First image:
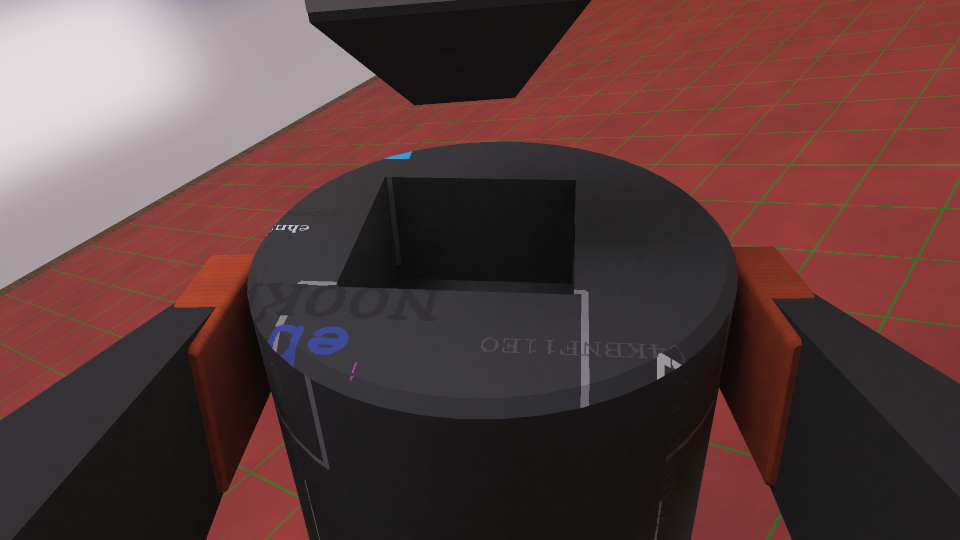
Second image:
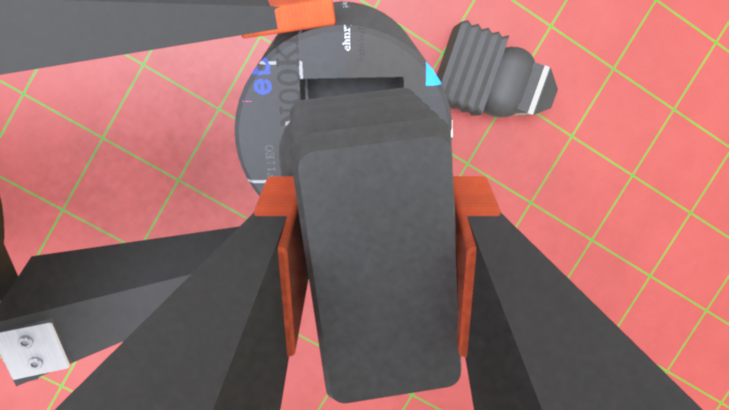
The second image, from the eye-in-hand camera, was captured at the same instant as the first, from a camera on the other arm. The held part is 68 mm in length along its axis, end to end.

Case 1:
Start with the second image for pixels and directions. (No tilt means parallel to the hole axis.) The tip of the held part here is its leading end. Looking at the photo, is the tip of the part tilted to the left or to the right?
To the left.
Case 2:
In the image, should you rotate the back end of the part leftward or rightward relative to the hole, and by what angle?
Leftward, 4.6°
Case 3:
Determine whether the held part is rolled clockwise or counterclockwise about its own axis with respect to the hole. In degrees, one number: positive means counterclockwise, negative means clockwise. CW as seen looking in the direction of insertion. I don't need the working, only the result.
4.8
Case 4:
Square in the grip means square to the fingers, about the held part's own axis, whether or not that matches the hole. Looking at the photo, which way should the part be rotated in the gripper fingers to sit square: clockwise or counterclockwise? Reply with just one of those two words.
clockwise
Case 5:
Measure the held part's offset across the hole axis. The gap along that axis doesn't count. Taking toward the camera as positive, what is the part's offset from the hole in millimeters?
-1 mm
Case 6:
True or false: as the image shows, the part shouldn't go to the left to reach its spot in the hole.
True
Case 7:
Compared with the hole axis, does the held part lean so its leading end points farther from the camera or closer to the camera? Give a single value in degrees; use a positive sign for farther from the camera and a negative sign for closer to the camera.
3.1
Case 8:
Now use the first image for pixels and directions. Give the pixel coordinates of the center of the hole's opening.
[467, 228]
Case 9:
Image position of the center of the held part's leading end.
[466, 87]
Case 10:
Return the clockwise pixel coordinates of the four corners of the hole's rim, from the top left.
[385, 176], [576, 180], [574, 294], [335, 286]
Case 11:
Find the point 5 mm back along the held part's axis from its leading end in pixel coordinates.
[462, 45]
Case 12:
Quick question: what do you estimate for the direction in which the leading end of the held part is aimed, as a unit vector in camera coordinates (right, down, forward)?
[0.09, 0.87, 0.49]
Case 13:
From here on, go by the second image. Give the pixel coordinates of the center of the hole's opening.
[352, 128]
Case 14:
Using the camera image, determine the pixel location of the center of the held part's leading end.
[347, 156]
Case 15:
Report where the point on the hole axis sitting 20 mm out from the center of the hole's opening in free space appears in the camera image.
[354, 150]
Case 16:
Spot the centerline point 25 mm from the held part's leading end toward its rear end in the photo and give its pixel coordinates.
[357, 187]
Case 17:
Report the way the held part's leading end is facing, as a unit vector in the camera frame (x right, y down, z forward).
[-0.12, -0.36, 0.92]
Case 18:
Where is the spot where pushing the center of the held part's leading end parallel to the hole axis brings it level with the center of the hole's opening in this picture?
[346, 132]
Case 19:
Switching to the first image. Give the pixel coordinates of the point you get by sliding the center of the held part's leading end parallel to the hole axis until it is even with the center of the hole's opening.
[474, 235]
